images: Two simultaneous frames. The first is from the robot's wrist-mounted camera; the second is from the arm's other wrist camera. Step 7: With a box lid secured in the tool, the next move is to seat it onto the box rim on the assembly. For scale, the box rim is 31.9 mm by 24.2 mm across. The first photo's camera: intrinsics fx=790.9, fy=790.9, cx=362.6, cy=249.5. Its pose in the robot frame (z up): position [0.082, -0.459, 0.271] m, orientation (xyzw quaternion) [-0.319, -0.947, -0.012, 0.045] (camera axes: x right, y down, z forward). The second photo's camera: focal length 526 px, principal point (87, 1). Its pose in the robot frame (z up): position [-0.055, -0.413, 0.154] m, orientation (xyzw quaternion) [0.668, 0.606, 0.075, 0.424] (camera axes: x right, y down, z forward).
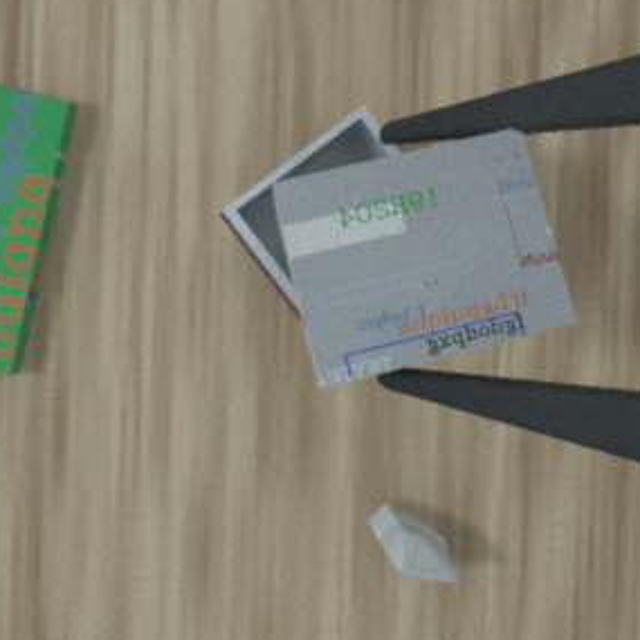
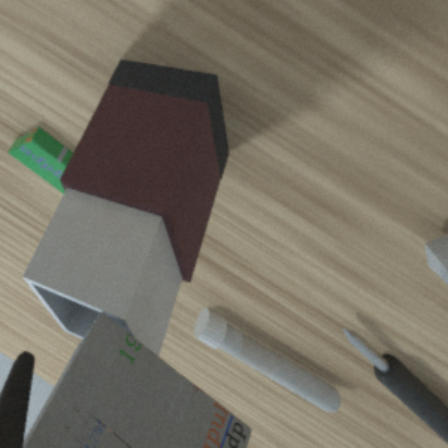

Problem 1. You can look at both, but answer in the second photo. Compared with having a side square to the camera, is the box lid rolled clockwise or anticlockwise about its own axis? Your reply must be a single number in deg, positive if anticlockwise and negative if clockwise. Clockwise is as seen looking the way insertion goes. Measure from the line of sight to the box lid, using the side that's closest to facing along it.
-7.8
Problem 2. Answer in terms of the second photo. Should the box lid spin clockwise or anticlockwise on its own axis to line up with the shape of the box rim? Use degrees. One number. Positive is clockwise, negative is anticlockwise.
-23.8
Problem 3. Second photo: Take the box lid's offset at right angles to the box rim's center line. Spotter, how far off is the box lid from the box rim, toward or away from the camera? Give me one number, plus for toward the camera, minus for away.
+7.0 mm
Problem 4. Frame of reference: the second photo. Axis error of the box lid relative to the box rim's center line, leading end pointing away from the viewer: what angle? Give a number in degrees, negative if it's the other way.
2.1
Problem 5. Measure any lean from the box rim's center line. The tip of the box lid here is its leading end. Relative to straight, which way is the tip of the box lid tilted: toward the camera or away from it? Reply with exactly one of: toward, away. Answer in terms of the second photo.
away
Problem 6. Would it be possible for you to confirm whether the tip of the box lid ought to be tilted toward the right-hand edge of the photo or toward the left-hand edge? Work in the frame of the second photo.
It ought to be tilted toward the left-hand edge.
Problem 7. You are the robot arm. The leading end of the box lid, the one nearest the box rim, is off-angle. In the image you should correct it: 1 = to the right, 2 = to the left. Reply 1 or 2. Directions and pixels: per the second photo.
2
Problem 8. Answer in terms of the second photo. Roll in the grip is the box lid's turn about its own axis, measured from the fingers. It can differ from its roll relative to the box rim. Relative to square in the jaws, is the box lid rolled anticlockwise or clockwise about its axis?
Anticlockwise
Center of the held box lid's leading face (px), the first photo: (401, 276)
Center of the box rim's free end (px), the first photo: (334, 210)
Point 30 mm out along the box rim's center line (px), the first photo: (345, 199)
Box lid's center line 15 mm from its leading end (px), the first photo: (413, 264)
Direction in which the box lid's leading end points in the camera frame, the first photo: [-0.08, 0.16, 0.98]
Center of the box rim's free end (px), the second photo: (90, 326)
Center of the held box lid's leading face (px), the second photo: (149, 380)
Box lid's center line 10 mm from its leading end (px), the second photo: (124, 435)
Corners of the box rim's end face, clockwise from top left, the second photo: (22, 276), (124, 320), (154, 372), (64, 330)
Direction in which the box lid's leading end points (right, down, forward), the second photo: [0.54, -0.58, 0.61]
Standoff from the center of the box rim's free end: 5.1 mm
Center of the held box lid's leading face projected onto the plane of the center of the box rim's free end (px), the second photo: (158, 353)
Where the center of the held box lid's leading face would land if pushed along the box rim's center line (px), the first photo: (397, 275)
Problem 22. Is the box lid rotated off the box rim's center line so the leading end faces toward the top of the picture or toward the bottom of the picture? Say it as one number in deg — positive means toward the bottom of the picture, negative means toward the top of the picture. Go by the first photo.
8.7
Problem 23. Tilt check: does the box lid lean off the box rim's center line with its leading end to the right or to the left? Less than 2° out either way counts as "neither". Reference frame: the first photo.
neither
